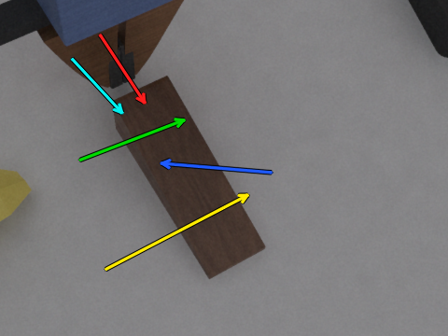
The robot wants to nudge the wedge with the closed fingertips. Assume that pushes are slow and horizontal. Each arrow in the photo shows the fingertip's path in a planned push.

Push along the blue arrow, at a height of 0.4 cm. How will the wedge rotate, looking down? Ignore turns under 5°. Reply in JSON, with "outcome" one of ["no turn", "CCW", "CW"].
{"outcome": "CW"}
